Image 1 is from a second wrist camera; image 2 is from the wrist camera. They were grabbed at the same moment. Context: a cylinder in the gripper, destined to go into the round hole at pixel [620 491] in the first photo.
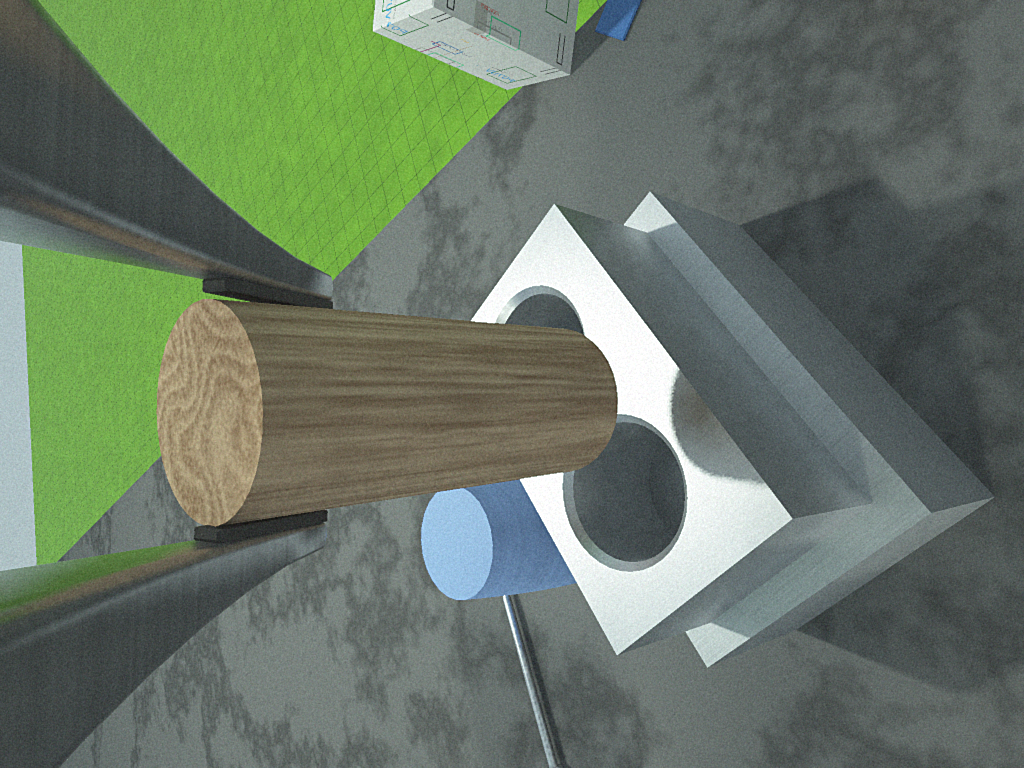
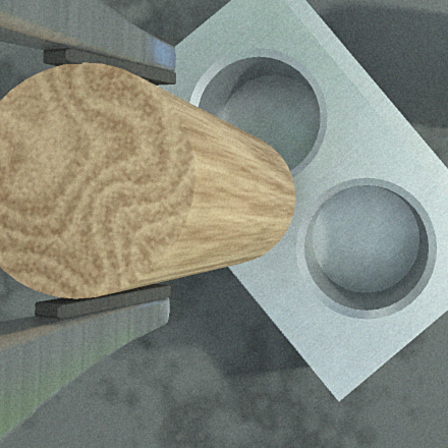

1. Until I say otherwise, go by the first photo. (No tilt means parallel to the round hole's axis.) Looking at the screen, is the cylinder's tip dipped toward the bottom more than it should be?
No

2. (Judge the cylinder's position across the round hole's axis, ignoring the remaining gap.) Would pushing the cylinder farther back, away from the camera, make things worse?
No

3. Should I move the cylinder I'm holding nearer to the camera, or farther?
I should move it farther.

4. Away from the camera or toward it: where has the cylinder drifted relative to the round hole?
Toward it

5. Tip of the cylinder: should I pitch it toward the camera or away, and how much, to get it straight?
Toward, 4°

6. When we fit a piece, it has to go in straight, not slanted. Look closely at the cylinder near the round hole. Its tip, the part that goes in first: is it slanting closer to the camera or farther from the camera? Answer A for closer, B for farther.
B

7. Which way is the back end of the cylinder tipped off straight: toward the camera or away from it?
The back end is tipped toward the camera.

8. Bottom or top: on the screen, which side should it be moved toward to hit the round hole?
bottom
